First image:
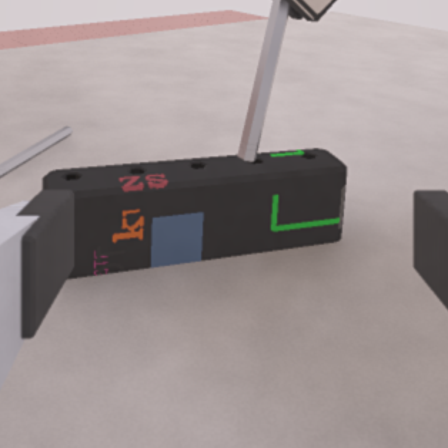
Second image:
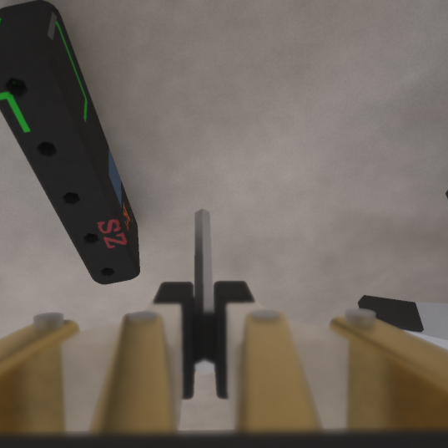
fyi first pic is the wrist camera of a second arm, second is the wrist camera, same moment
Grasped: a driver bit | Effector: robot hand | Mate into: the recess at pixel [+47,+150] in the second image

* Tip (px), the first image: (246, 158)
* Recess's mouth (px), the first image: (254, 160)
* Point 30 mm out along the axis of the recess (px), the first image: (259, 80)
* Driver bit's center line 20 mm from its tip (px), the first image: (262, 89)
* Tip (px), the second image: (202, 215)
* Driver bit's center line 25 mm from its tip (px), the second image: (203, 263)
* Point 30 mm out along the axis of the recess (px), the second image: (37, 215)
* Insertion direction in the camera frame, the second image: [-0.13, -0.75, 0.65]
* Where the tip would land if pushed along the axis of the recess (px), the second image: (194, 174)
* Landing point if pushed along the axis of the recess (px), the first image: (242, 227)
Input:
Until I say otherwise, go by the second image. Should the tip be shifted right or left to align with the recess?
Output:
Left
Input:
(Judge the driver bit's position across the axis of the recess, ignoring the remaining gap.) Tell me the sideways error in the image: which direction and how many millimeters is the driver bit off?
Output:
Right, 49 mm
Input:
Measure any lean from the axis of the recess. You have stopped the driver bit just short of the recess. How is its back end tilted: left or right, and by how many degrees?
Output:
Left, 8°
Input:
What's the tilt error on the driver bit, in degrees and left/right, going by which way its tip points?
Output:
8° right
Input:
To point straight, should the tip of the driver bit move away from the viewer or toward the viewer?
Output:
toward
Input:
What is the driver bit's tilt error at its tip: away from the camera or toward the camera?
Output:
The tip is off by 11° away from the camera.
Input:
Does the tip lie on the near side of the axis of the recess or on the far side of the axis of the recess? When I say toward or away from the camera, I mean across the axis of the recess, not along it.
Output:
Far side
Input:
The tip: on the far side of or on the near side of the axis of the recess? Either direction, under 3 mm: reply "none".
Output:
Far side
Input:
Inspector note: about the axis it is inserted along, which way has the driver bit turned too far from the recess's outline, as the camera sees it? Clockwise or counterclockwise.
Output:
clockwise
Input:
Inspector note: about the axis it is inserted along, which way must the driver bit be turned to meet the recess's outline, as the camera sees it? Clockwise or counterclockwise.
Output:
counterclockwise
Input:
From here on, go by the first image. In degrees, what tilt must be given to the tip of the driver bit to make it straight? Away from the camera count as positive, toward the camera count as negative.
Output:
+10°
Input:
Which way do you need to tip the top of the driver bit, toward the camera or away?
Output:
toward
